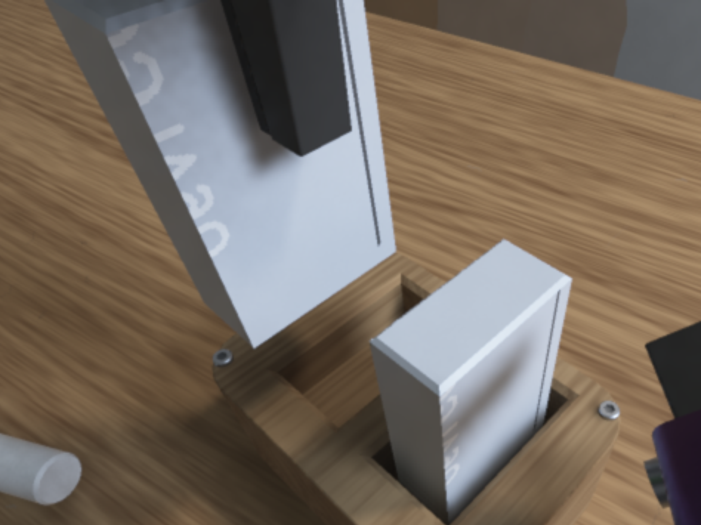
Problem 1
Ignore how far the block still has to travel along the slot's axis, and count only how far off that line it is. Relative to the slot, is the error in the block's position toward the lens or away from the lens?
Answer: Toward the lens

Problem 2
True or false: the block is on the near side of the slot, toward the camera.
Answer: True

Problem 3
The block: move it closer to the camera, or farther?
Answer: Farther

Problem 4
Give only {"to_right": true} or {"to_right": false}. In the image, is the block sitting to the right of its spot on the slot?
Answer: {"to_right": false}
